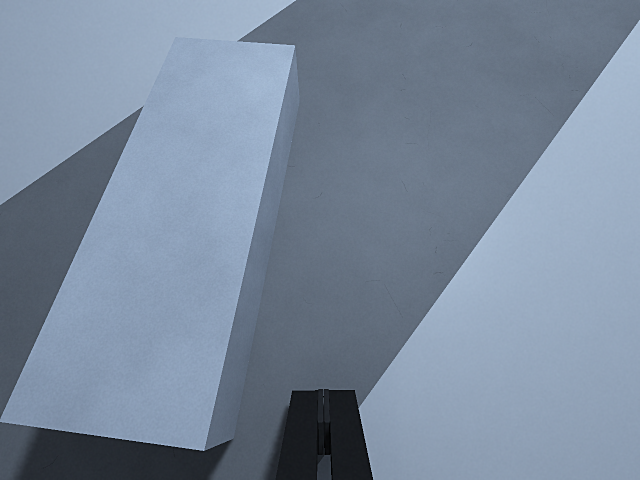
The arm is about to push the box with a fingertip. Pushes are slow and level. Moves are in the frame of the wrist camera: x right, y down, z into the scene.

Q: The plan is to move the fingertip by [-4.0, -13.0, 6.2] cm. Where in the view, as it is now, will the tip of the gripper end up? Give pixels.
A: [254, 135]

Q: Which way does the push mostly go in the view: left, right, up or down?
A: up

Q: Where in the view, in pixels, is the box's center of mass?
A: [200, 207]

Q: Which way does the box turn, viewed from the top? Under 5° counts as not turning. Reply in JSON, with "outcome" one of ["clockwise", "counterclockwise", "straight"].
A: {"outcome": "counterclockwise"}

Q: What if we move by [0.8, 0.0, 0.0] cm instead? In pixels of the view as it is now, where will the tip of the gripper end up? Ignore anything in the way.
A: [342, 403]
